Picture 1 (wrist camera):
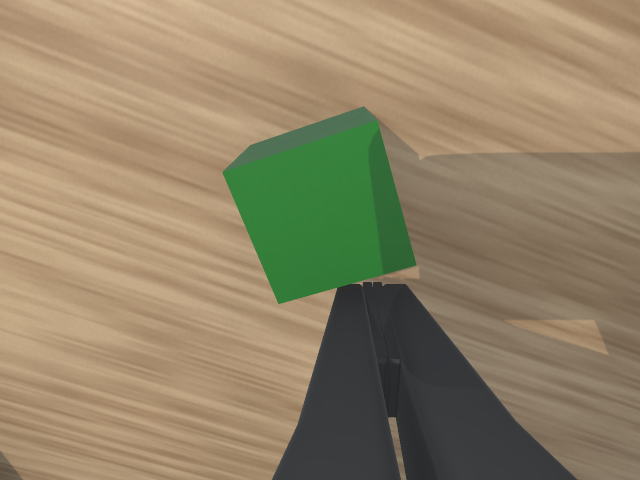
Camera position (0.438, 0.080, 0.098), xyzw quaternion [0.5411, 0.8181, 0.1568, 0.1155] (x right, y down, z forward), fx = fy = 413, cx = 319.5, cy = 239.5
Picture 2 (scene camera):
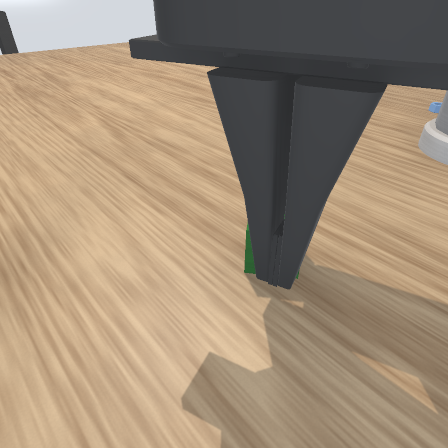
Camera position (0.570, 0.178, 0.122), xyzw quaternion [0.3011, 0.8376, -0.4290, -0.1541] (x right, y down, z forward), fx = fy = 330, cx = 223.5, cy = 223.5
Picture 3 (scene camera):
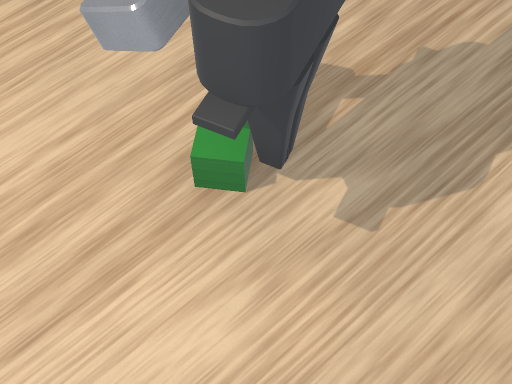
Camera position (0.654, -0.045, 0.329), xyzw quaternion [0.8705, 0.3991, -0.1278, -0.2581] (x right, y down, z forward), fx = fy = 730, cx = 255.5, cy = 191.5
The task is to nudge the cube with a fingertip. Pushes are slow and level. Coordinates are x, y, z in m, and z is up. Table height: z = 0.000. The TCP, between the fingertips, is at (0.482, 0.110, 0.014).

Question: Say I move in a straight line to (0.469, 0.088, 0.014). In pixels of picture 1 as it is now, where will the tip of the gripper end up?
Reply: (307, 225)

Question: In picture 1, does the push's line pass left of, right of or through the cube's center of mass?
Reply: Left of it

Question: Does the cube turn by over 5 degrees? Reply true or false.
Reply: true

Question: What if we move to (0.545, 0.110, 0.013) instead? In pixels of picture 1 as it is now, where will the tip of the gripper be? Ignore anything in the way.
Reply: (278, 473)
